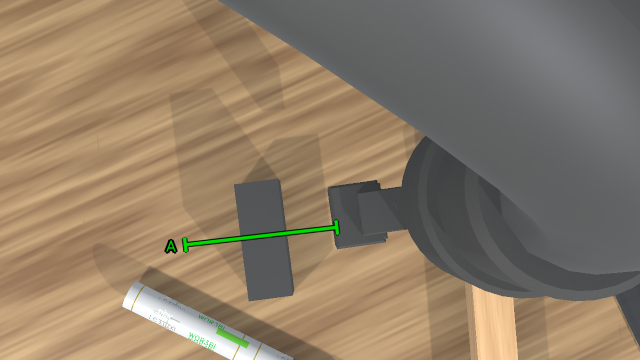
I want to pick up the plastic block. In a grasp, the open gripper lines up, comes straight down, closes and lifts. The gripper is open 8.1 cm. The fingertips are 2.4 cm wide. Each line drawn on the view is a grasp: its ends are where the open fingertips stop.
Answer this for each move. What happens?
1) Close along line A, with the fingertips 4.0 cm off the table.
The fingers miss it, and close on air.
